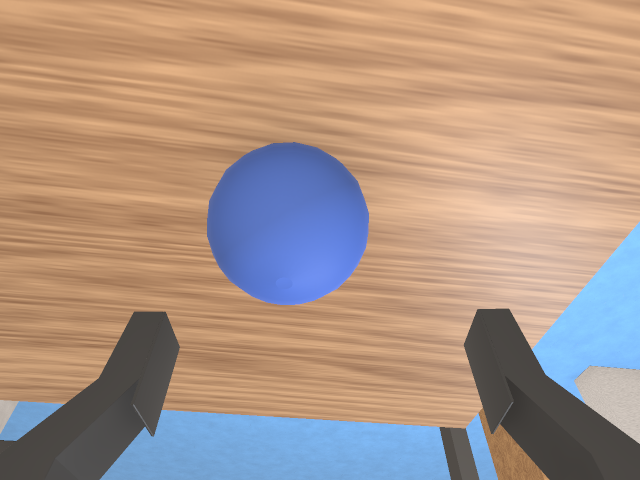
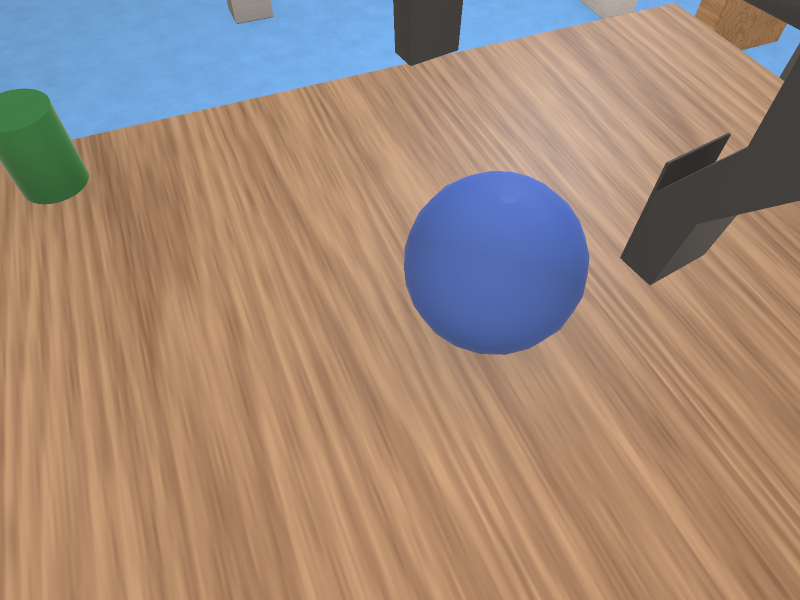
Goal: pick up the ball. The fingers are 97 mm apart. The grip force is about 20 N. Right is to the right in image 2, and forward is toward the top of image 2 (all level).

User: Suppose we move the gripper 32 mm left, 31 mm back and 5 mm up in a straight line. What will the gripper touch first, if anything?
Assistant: Nothing
